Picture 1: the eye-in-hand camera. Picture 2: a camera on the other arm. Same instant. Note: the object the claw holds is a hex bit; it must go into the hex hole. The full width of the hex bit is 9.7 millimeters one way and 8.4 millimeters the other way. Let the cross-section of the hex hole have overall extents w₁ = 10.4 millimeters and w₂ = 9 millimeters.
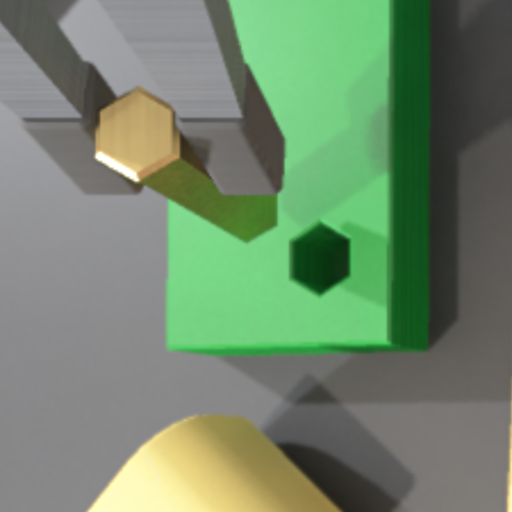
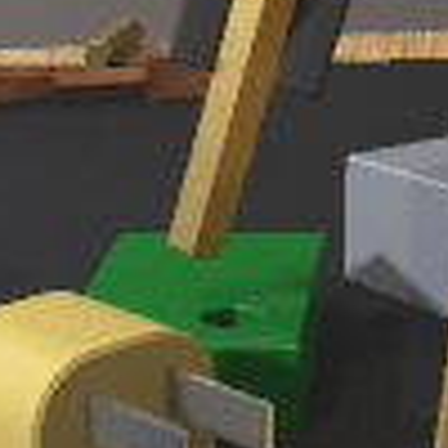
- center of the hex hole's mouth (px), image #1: [320, 258]
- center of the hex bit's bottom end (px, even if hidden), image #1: [247, 208]
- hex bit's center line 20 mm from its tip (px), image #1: [202, 177]
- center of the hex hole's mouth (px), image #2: [232, 316]
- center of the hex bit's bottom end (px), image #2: [195, 248]
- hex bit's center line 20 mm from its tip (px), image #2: [230, 124]
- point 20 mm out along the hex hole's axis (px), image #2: [230, 187]
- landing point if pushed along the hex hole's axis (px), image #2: [196, 304]
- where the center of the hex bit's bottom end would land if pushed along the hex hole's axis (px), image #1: [281, 220]
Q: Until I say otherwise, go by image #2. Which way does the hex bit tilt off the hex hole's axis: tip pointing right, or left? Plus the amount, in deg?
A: 15.9 degrees left
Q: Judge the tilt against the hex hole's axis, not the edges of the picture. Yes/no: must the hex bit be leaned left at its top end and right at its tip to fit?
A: yes
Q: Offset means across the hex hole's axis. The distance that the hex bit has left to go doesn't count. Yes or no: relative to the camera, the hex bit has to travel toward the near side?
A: Yes
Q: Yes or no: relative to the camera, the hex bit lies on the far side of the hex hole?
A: Yes
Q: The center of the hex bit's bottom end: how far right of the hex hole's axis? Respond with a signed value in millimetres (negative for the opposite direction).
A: -5.3
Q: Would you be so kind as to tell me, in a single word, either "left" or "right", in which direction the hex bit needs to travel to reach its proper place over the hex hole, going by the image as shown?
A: right
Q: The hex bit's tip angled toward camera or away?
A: away
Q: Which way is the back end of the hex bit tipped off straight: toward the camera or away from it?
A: The back end is tipped toward the camera.
